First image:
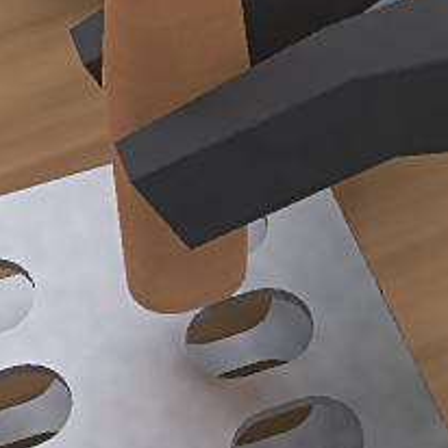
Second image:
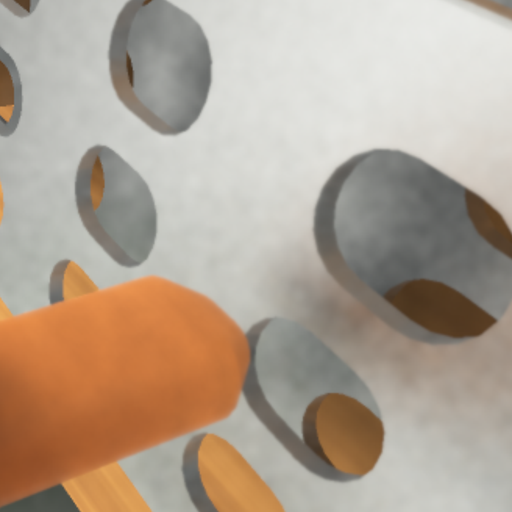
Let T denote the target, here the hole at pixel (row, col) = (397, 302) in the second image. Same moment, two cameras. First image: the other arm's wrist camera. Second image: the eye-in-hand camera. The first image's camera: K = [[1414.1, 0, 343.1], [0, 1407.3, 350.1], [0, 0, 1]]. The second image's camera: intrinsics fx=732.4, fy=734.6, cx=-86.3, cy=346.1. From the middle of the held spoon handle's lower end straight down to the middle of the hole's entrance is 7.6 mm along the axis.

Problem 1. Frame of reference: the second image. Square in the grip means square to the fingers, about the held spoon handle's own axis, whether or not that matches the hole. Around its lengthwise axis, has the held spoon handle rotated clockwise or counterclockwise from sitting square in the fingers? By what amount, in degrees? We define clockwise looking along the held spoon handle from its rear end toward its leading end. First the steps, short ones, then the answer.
Across its leading end, its midline runs from (181, 304) to (246, 369)
Square in the fingers, that would run from (181, 304) to (246, 369)
So it's rolled about 0°
Answer: 0 deg
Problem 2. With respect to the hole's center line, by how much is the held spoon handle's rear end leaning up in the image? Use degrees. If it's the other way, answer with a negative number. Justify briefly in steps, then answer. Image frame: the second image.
Leading end at (212, 335)
20 mm back along its center line: (28, 399)
If it were straight, that would be at (25, 386)
The difference has a component of 13.5 px down in the image
At about 11.78 px/mm, that's 13.5 / 11.78 = 1.1 mm
Its rear end leans asin(1.1 / 20) = 3° that way, so its leading end points up in the image
Answer: -3
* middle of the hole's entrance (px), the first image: (250, 332)
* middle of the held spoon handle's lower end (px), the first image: (187, 289)
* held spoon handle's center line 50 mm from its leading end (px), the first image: (174, 21)
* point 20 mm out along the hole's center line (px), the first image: (242, 246)
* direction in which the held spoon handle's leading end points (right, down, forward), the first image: [-0.07, 0.49, 0.87]
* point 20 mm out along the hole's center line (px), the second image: (127, 453)
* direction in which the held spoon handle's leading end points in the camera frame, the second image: [0.91, -0.28, 0.31]
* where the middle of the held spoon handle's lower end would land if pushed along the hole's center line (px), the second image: (275, 318)
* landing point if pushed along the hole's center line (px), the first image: (192, 320)
